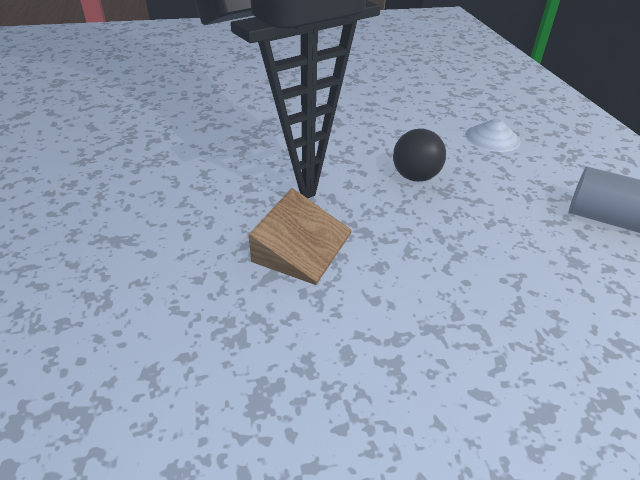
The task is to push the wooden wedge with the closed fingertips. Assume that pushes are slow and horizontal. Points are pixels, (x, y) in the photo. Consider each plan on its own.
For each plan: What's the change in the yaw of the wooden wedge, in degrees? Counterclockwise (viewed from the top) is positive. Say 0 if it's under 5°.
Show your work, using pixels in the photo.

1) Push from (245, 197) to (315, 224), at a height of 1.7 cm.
Center of mass: (294, 235)
Looking along the push, its line passes 0.7 cm left of the center of mass.
Pushing on the left turns it clockwise.
Answer: -40

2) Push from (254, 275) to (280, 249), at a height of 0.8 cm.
Center of mass: (294, 235)
The line of the push goes through the center of mass.
That leaves almost no lever to turn it.
Answer: 0
